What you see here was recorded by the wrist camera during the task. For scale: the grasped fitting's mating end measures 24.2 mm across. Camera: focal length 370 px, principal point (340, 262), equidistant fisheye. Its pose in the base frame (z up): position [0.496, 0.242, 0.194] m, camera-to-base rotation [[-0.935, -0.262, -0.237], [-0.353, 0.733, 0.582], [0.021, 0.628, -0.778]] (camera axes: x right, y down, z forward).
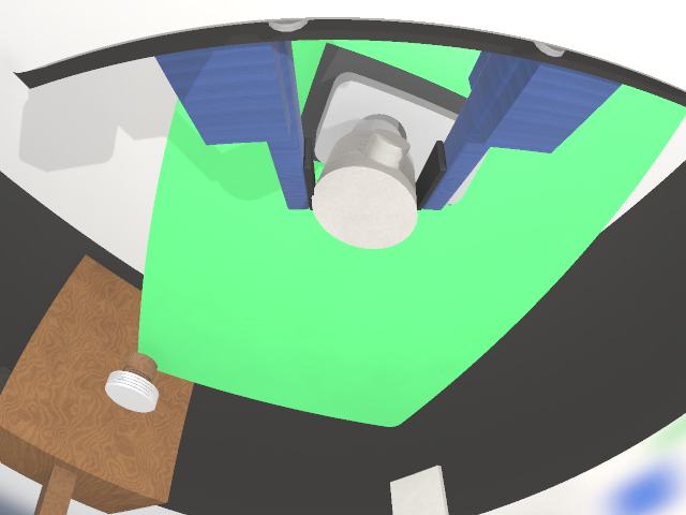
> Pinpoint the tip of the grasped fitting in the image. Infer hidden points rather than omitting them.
(375, 144)

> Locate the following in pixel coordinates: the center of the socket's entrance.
(378, 141)

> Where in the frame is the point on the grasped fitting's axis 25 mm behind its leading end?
(372, 166)

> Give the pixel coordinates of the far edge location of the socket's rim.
(386, 166)

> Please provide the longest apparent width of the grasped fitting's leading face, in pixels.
52

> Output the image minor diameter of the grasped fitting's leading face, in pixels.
47

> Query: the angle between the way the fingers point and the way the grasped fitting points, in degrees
52

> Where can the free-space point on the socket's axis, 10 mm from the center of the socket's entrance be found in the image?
(380, 149)

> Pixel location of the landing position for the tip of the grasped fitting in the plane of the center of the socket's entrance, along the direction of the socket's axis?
(373, 136)

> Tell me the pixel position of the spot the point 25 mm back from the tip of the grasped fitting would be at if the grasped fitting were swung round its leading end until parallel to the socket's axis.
(382, 167)

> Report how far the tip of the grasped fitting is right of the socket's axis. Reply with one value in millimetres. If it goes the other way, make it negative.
-1.4

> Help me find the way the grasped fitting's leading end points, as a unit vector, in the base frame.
[-0.15, -0.06, -0.99]

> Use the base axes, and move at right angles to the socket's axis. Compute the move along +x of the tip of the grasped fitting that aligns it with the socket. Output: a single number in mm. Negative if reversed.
-3.1

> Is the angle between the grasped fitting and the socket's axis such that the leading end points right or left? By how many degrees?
9° right

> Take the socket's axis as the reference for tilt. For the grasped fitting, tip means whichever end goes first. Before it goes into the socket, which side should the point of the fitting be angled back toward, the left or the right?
It should be angled back toward the left.

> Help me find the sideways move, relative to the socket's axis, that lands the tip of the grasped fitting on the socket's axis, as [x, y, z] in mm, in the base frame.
[-3.1, 1.6, 0.0]

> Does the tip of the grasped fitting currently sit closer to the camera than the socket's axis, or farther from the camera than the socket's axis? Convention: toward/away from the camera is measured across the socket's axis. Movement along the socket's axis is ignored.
closer

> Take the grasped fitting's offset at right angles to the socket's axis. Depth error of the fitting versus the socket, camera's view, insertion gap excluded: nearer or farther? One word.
nearer

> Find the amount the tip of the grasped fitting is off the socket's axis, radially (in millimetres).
3.5
